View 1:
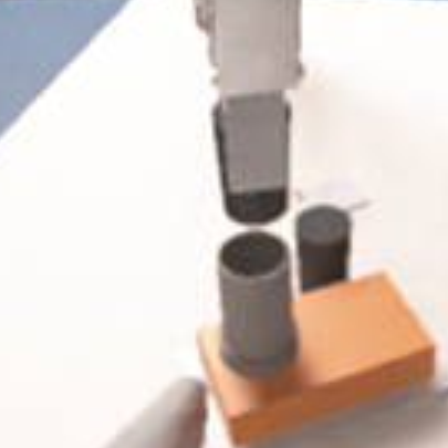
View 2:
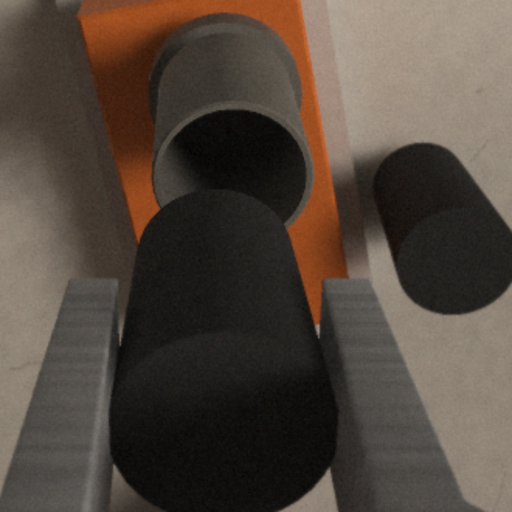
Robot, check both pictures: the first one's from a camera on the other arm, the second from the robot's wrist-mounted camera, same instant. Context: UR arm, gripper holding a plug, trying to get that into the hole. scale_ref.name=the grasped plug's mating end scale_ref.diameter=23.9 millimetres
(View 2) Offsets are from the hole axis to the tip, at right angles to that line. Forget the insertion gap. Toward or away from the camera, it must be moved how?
Toward the camera
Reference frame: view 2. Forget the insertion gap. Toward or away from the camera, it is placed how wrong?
Too far away from the camera
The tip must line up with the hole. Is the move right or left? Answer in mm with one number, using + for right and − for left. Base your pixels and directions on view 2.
3.6
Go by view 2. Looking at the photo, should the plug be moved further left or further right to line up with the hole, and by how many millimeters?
Further right, 3.6 mm
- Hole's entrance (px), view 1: x=253, y=253
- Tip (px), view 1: x=256, y=205
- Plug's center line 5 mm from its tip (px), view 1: x=255, y=193
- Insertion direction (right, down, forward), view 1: [0.01, 0.87, 0.50]
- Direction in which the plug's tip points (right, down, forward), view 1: [0.01, 0.87, 0.50]
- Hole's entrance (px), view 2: x=232, y=177
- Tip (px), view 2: x=215, y=260
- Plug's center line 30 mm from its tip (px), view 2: x=221, y=390
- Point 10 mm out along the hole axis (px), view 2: x=235, y=205
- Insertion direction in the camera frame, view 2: [0.00, -0.36, 0.93]
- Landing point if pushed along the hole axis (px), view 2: x=211, y=187
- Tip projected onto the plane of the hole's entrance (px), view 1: x=259, y=259
